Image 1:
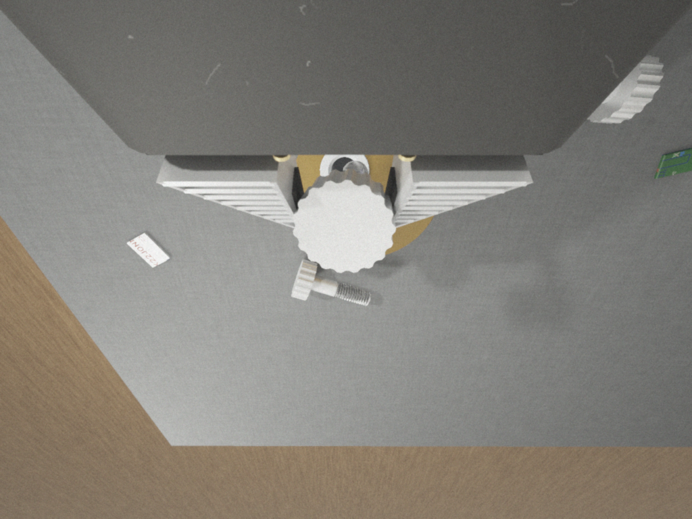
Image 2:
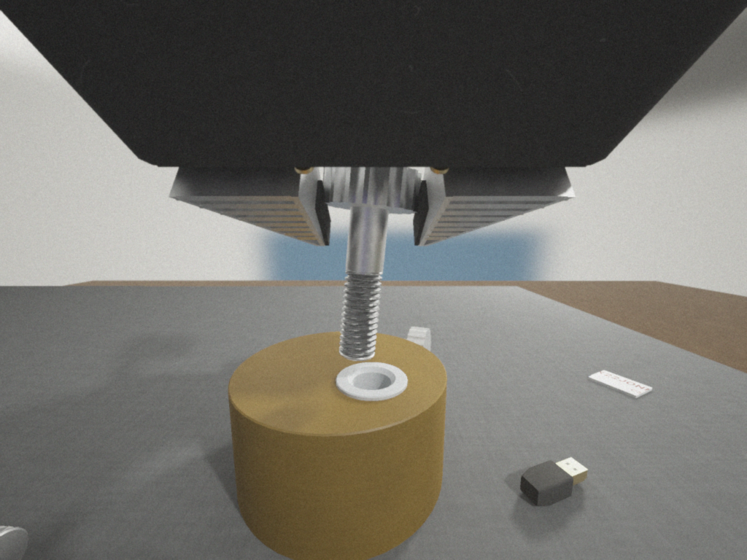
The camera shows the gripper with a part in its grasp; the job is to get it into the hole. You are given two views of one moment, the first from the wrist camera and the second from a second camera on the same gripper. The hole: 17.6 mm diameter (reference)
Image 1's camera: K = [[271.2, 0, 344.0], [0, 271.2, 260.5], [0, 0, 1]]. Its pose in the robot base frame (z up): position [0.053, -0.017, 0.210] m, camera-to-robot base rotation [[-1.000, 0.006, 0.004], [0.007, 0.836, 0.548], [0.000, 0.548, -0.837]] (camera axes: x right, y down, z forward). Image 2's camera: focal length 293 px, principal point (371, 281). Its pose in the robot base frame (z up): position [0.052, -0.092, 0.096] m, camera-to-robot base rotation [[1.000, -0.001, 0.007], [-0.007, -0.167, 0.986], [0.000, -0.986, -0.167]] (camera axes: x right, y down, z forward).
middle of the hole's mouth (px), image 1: (344, 171)
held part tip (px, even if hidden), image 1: (355, 173)
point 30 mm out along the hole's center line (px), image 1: (344, 186)
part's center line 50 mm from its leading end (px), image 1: (348, 205)
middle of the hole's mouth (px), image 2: (371, 377)
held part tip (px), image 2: (356, 353)
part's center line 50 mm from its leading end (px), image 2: (367, 237)
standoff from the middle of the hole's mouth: 1.22 cm
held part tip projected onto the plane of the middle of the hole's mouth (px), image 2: (356, 379)
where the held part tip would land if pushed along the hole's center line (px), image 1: (354, 168)
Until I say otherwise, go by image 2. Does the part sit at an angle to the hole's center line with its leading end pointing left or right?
left
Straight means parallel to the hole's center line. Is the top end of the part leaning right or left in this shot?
Right.
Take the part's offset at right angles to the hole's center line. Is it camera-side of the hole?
Yes.
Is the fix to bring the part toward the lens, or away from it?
Away from the lens, 2.1 mm.
